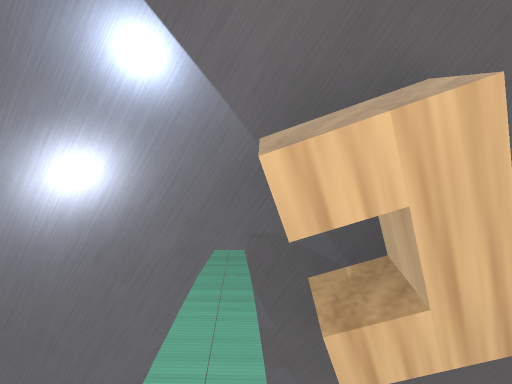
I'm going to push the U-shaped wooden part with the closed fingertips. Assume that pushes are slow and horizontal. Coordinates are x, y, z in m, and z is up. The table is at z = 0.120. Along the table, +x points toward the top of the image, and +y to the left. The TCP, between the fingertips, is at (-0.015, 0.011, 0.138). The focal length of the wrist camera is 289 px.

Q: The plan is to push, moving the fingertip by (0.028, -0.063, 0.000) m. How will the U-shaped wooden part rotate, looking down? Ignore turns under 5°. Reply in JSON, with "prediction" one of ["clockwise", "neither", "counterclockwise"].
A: {"prediction": "clockwise"}

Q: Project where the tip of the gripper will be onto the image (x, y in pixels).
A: (445, 183)

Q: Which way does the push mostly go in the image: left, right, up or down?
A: right

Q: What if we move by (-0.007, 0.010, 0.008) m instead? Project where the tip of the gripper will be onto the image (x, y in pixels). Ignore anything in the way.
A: (197, 299)

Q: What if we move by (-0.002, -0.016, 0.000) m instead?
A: (280, 270)

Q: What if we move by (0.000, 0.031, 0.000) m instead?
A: (137, 263)

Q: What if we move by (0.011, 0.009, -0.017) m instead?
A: (210, 212)

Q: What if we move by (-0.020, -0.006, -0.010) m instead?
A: (252, 296)

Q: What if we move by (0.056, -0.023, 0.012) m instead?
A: (323, 72)
